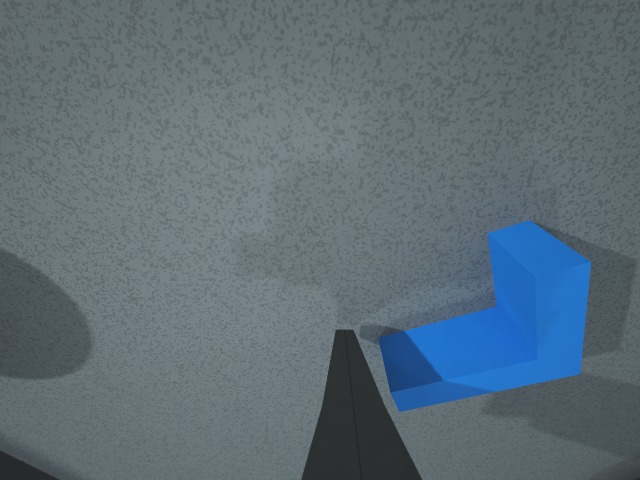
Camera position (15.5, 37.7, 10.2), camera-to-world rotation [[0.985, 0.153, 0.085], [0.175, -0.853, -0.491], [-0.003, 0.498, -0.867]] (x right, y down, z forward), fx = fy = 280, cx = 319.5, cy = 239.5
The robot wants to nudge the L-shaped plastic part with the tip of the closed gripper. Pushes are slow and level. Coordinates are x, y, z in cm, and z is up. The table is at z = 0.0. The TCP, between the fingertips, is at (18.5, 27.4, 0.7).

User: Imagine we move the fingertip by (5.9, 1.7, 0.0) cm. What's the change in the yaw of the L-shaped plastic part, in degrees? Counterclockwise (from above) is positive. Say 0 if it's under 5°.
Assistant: 17

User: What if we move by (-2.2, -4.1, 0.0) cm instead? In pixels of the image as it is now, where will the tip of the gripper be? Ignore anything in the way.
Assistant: (288, 381)

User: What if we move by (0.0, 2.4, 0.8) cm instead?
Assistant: (357, 311)

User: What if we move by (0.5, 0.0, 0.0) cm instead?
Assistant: (355, 335)

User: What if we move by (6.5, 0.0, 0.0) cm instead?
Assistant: (470, 350)

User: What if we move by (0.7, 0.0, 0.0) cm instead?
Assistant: (359, 336)

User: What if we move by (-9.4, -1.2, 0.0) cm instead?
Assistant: (145, 327)

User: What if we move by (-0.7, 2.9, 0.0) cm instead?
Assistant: (341, 286)
